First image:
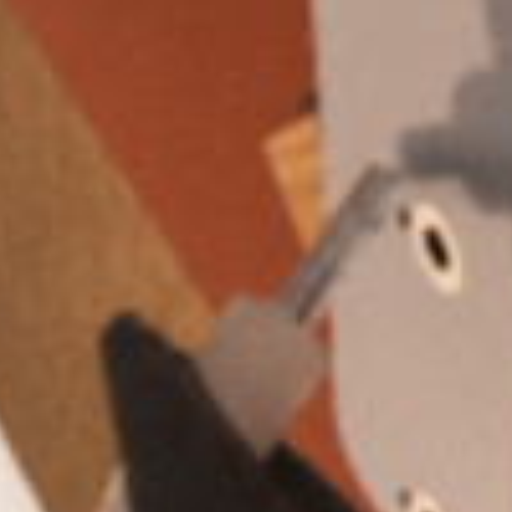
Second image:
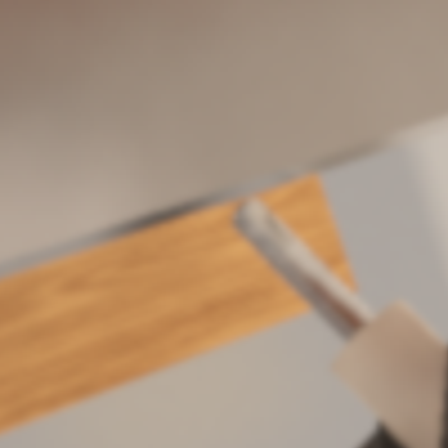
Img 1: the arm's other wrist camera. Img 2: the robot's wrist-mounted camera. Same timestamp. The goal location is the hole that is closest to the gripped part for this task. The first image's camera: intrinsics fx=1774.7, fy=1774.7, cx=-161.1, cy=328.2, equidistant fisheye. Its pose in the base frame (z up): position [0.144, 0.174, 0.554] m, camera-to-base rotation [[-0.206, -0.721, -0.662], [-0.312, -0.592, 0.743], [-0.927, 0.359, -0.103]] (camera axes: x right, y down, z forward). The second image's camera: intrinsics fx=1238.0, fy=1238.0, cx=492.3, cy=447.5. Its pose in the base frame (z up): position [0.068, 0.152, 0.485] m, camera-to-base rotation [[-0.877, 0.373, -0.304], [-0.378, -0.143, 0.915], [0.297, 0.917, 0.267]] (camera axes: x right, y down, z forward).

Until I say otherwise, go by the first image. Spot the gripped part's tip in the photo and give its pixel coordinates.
(389, 172)
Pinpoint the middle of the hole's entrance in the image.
(436, 248)
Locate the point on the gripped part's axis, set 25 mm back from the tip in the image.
(236, 396)
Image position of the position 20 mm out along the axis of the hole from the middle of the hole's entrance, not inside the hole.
(242, 329)
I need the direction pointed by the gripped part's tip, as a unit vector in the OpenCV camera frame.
[0.60, -0.79, 0.15]
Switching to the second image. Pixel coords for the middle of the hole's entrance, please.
(299, 175)
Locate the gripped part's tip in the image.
(242, 209)
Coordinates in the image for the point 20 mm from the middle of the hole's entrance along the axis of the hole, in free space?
(365, 366)
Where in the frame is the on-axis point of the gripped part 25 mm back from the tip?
(414, 384)
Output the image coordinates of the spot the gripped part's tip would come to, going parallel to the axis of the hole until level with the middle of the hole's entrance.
(237, 195)
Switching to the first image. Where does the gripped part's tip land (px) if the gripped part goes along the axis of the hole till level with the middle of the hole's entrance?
(402, 167)
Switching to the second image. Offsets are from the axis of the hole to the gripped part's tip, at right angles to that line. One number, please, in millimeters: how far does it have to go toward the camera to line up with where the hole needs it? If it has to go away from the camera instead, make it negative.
+4 mm
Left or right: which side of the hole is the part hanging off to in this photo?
left
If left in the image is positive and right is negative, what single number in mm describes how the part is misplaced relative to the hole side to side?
+6 mm
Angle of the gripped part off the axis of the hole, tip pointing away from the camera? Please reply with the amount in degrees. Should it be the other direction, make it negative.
19
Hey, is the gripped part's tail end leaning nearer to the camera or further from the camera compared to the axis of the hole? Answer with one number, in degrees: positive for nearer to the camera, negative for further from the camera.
19
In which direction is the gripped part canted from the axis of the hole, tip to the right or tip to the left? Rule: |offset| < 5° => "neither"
left
